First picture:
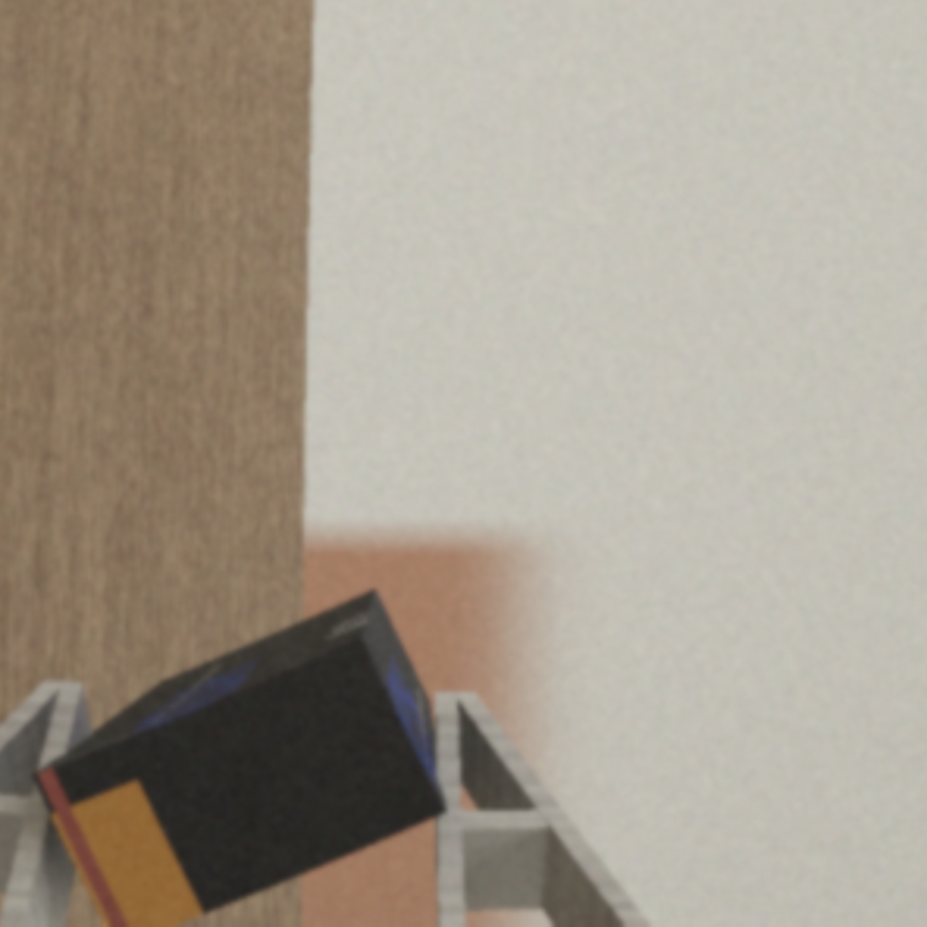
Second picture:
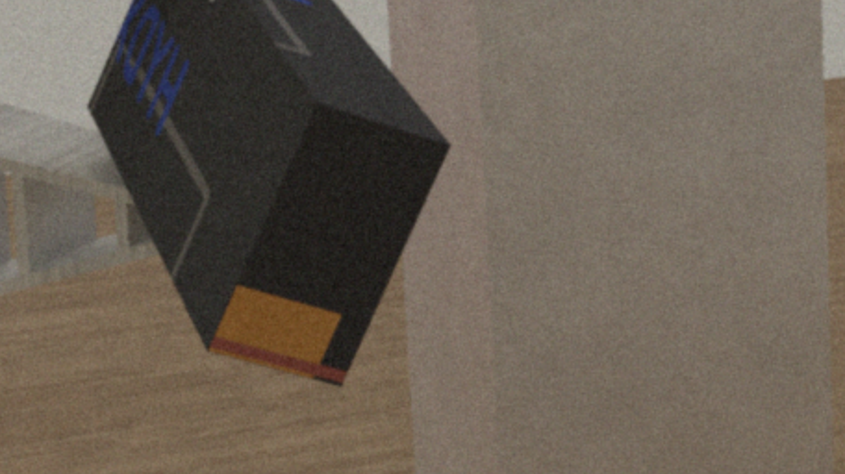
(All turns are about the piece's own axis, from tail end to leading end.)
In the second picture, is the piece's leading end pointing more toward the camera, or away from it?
Toward

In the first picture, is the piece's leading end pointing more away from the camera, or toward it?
Away

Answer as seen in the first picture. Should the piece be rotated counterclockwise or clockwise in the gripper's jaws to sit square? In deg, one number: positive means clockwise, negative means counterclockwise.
25.1

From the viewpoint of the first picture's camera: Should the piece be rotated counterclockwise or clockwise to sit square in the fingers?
Clockwise
